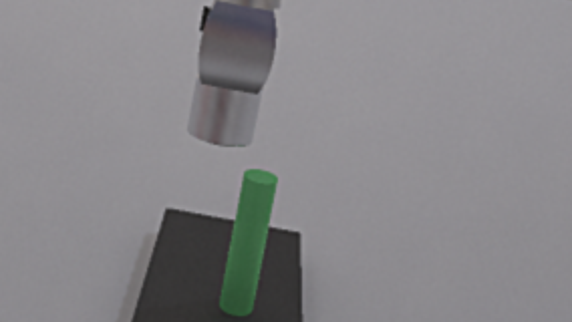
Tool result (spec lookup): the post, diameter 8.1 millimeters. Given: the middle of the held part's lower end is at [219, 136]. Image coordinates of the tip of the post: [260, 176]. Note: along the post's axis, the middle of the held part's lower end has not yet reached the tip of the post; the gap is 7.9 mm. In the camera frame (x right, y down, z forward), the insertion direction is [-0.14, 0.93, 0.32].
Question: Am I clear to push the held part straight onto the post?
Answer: No. Tilt the held part's rear end 5° toward the viewer, pivoting on its lower end. Shift the held part 11.0 mm to the right. Then push it straight on.
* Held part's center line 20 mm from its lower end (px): [235, 52]
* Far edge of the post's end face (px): [261, 169]
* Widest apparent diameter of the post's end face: 35 px
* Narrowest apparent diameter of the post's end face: 13 px
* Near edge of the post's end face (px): [260, 183]
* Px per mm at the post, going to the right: 4.3
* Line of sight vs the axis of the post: 67°
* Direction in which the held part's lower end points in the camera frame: [-0.17, 0.96, 0.24]
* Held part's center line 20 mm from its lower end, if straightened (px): [233, 53]
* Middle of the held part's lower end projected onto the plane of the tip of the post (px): [213, 167]
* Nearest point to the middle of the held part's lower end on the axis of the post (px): [266, 144]
